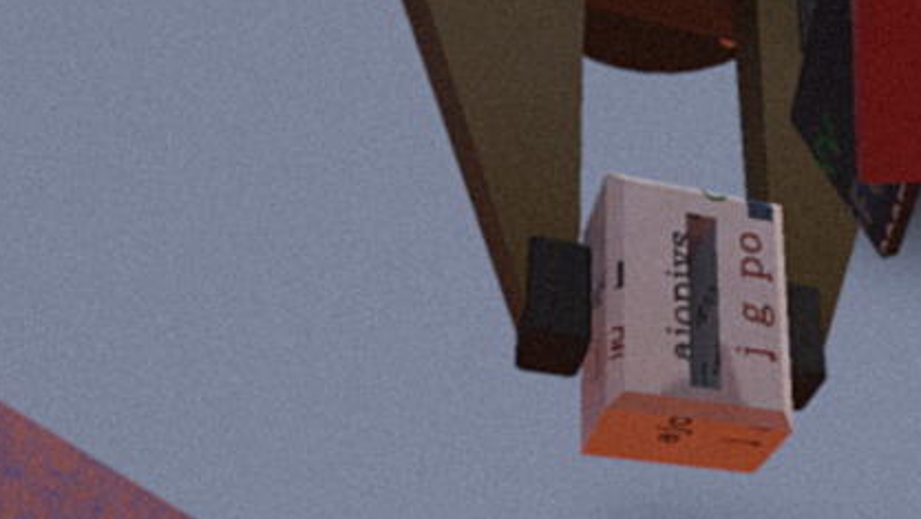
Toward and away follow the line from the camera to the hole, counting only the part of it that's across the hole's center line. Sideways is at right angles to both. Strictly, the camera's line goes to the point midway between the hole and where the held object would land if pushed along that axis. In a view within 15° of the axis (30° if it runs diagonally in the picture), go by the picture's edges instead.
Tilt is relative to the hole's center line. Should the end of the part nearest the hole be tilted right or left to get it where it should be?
left

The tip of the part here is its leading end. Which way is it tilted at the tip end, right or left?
right

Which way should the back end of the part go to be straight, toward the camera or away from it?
Toward the camera, by 6°.

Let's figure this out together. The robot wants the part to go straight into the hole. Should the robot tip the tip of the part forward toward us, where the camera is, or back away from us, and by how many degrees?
Back away from us, 6 degrees.

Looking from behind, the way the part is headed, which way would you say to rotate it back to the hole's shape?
Clockwise.

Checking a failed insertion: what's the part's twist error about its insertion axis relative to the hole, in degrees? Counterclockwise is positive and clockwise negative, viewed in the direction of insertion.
20°

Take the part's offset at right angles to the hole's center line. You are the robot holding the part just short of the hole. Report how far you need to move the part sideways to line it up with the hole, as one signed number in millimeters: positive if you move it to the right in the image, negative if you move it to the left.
-6.6 mm

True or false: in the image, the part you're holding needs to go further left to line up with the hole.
True

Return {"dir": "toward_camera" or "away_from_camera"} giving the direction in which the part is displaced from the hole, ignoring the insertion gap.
{"dir": "away_from_camera"}
